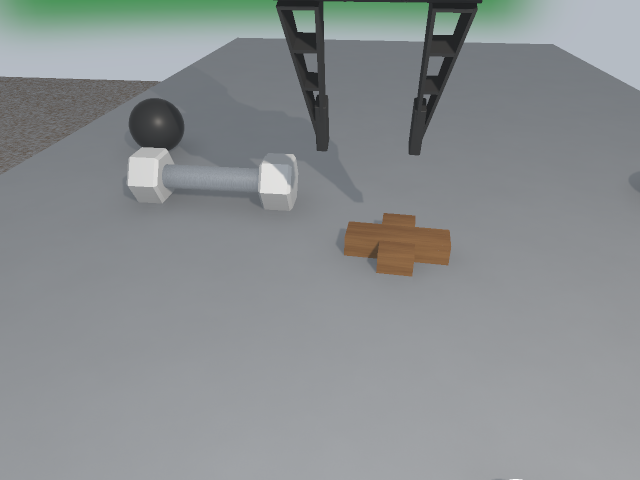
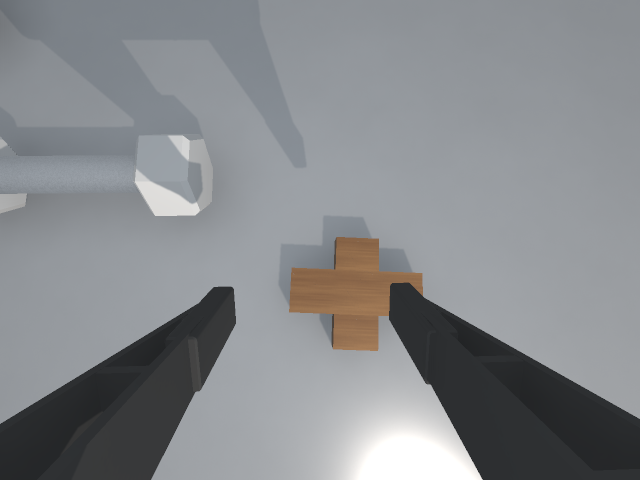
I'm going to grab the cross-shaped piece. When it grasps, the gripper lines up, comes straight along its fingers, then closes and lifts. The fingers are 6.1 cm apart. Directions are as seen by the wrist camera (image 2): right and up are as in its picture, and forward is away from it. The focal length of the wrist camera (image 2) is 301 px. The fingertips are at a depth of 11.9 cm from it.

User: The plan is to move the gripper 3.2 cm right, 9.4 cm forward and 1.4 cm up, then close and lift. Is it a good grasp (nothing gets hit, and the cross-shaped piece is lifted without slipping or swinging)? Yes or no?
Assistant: No
